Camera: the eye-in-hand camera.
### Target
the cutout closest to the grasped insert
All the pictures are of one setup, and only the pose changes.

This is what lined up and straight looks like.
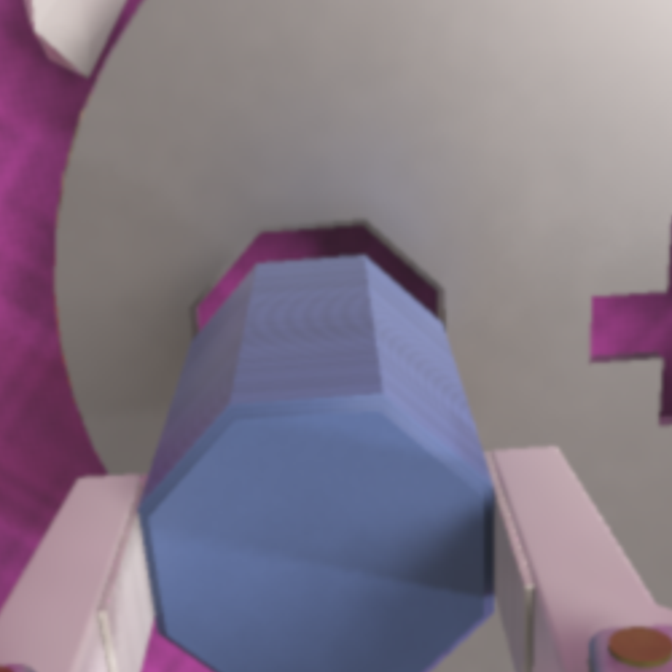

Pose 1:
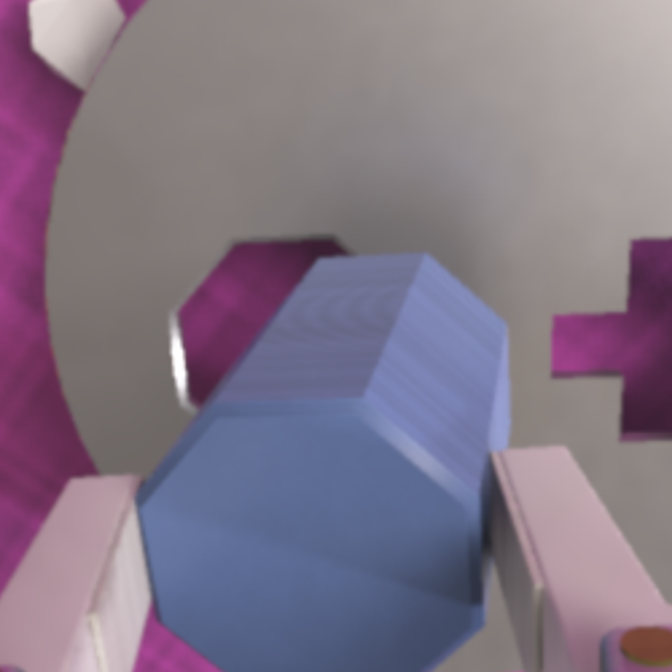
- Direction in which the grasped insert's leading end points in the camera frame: [0.20, -0.46, 0.87]

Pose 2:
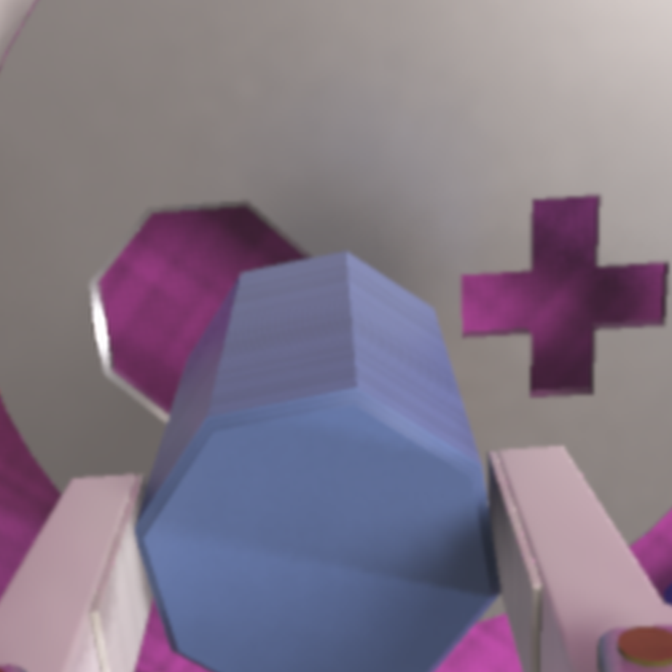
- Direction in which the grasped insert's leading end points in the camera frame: [0.01, -0.45, 0.89]

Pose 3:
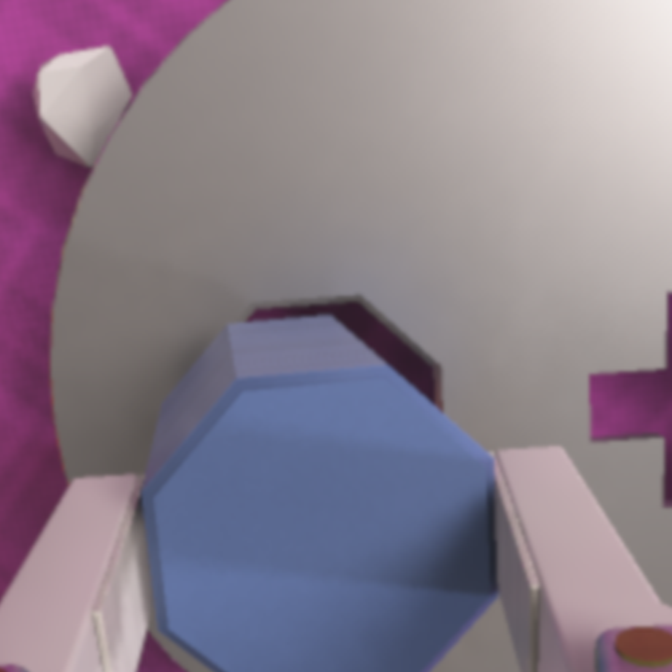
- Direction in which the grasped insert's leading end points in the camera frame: [-0.09, -0.26, 0.96]

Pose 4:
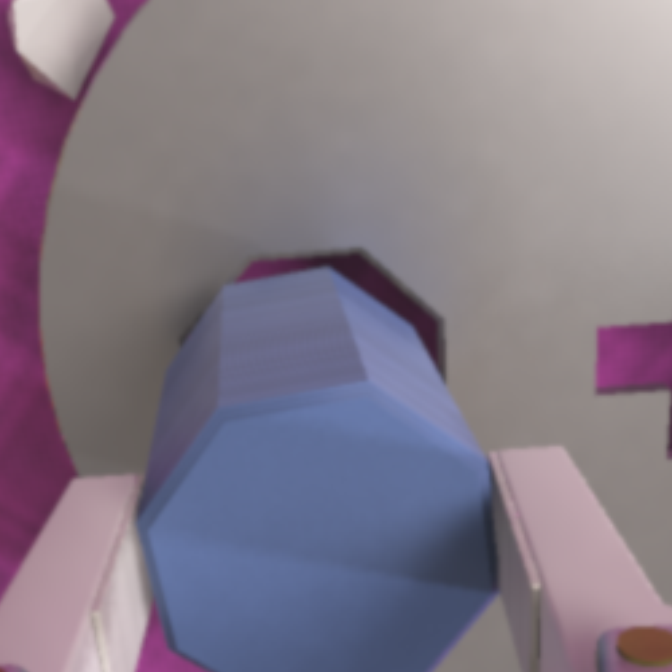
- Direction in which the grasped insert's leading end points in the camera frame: [-0.06, -0.40, 0.91]

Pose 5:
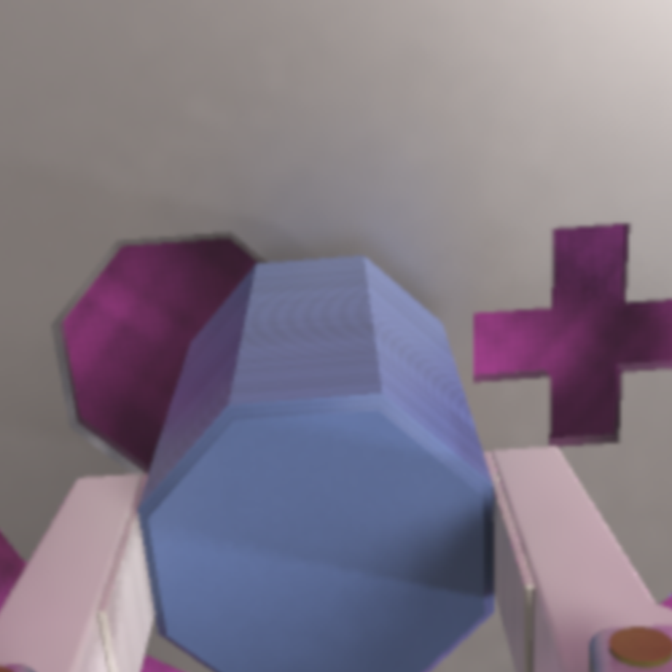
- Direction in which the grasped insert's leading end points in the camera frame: [0.01, -0.45, 0.89]
